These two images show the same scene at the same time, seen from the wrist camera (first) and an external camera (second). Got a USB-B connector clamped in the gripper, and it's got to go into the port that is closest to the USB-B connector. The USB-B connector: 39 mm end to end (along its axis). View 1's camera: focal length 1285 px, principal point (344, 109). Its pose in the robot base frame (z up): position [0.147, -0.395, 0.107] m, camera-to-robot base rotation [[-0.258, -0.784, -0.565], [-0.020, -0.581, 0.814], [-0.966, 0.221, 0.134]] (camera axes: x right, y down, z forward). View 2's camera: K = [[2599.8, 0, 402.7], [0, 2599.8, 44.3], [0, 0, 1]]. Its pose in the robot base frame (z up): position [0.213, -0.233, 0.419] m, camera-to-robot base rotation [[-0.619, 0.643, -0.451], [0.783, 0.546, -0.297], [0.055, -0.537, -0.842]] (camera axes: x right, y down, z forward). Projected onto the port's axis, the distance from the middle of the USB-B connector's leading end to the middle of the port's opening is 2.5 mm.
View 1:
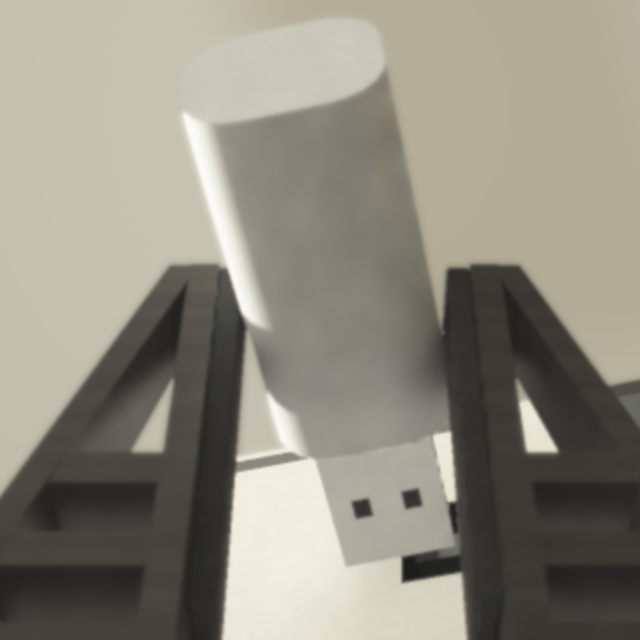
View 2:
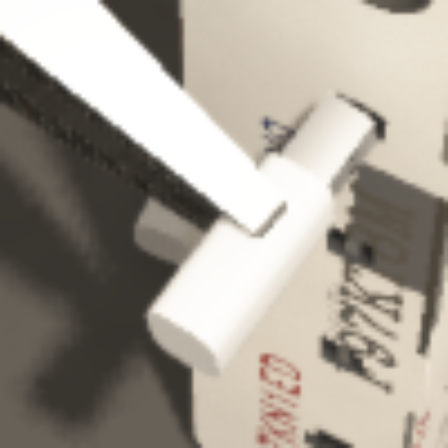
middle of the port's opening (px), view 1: (455, 536)
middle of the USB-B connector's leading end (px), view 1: (395, 519)
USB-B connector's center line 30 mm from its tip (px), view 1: (312, 189)
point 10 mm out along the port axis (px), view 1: (424, 429)
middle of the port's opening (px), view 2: (360, 119)
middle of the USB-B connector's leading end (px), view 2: (353, 119)
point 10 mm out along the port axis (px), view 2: (326, 176)
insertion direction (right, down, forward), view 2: [0.45, -0.74, 0.50]
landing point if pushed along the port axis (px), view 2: (361, 104)
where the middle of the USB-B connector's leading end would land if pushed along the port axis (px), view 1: (404, 545)

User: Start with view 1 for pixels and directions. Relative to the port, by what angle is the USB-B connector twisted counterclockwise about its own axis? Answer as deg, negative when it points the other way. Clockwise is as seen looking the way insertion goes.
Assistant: 5

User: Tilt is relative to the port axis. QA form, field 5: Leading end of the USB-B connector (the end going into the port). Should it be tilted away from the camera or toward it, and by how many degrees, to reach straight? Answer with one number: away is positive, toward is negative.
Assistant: -7°

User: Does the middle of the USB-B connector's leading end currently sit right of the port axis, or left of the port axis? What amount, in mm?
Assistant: left, 4 mm

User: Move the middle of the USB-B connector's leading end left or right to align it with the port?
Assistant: right

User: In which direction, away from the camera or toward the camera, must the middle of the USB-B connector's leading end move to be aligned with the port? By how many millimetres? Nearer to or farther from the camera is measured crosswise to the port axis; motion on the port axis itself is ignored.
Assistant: toward, 1 mm

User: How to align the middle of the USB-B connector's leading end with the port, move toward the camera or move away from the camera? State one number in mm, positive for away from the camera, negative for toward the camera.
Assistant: -1

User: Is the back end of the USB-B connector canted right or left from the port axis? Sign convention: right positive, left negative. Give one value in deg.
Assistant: 3

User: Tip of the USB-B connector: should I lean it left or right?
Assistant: Right.

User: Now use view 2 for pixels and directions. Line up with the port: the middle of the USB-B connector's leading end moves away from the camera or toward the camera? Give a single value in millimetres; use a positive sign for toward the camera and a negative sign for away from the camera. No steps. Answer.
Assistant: -4

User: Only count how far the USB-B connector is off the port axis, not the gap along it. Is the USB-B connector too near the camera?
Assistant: Yes
